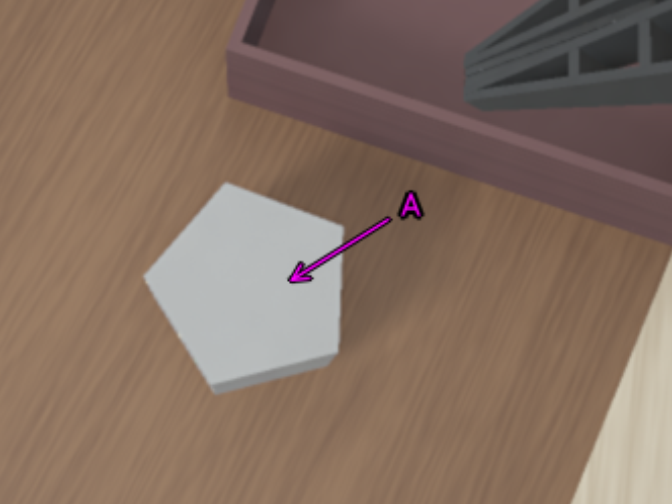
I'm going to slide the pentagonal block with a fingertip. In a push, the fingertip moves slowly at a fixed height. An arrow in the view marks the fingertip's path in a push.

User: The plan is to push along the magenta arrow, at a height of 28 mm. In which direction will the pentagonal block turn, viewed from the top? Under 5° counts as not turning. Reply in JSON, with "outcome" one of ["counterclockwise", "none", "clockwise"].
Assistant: {"outcome": "none"}
